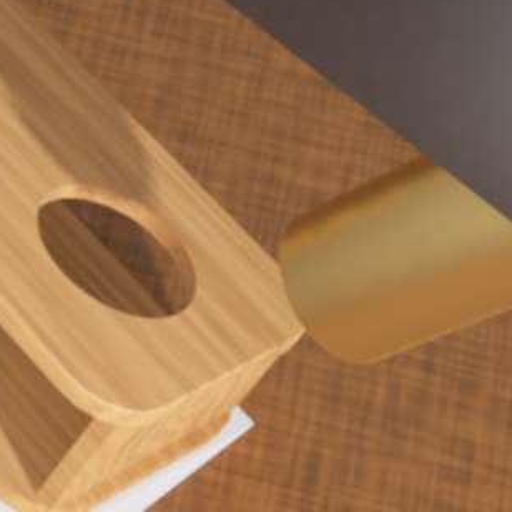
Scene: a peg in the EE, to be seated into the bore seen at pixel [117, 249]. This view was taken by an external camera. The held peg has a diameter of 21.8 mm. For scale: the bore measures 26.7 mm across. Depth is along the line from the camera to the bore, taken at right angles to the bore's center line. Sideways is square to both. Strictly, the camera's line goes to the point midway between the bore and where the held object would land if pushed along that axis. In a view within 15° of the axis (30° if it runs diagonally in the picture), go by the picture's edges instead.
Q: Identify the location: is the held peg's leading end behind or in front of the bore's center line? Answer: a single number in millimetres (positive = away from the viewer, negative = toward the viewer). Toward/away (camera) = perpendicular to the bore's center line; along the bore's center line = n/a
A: -12

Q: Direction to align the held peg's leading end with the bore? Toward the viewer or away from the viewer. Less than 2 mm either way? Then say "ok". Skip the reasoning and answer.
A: away

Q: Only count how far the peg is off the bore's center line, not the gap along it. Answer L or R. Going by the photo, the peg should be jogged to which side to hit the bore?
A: L

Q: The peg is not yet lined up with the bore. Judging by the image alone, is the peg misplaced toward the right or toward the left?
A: Toward the right

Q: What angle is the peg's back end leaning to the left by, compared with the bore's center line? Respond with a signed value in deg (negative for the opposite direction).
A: -20

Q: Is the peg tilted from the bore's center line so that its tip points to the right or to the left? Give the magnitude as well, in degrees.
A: left, 20°

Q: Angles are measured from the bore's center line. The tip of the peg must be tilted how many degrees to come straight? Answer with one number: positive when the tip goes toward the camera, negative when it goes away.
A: +9°

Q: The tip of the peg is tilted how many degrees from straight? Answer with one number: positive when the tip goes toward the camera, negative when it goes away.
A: -9°

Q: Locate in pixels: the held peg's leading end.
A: (339, 286)

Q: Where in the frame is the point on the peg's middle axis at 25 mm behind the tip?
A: (488, 221)

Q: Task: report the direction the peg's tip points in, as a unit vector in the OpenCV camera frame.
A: [-0.53, 0.39, 0.75]

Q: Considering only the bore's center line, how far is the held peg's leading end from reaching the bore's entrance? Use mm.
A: 26 mm

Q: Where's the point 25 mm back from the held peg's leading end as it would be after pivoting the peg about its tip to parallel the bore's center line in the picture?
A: (446, 157)

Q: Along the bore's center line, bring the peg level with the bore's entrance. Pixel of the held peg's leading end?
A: (241, 403)
